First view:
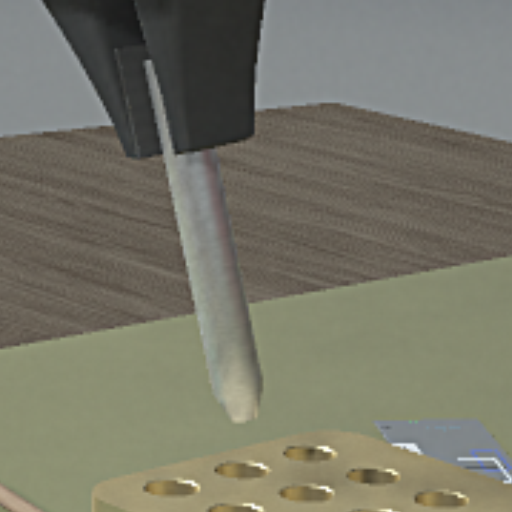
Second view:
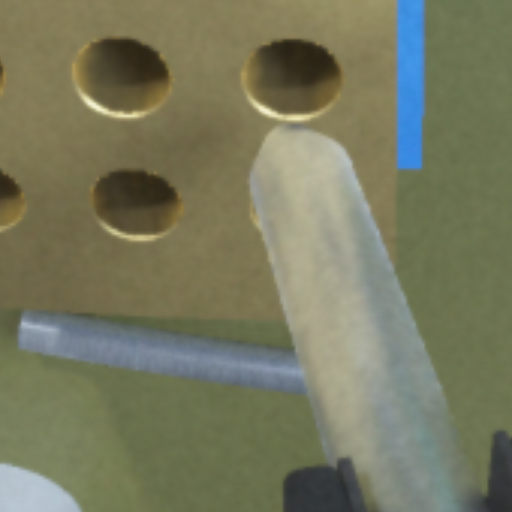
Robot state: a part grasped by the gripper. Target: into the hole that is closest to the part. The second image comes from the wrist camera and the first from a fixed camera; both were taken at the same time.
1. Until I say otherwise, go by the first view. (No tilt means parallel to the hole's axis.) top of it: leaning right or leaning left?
left
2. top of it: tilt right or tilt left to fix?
right
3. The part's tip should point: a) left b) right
a
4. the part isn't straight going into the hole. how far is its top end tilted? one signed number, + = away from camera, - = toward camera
+7°
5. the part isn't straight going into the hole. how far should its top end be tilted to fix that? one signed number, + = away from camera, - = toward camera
-7°
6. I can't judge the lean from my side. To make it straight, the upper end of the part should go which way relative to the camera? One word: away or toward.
toward
